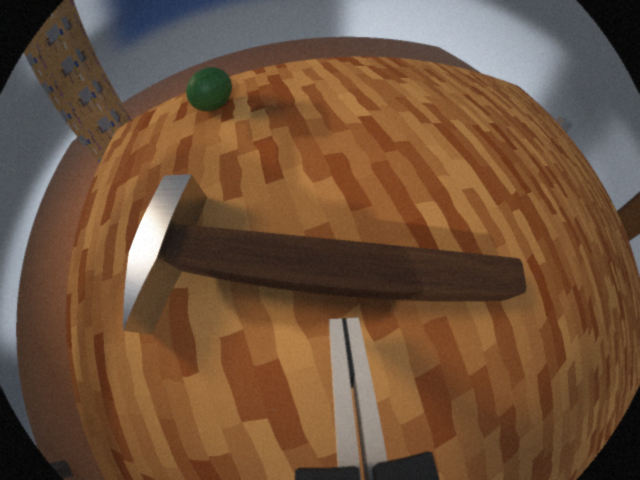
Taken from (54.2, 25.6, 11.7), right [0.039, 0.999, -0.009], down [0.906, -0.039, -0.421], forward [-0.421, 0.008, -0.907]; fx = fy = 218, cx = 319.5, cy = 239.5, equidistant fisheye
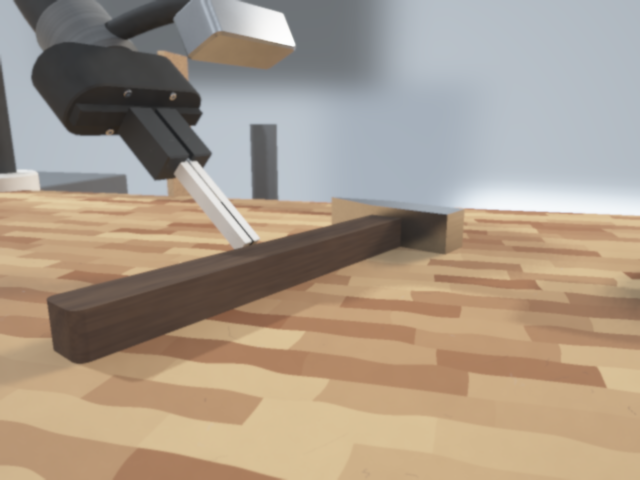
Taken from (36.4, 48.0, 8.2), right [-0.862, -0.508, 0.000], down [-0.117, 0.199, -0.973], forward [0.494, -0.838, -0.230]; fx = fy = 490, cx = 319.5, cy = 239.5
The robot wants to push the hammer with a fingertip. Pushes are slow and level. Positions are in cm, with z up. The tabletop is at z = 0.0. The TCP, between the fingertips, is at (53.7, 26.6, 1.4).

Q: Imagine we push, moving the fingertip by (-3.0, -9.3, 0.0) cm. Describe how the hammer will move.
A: It slides along with almost no turn.

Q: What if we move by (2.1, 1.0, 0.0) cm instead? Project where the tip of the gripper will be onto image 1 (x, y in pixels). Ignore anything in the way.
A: (368, 366)

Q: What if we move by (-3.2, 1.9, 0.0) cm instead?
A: (375, 259)

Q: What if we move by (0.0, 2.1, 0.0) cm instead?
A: (386, 320)
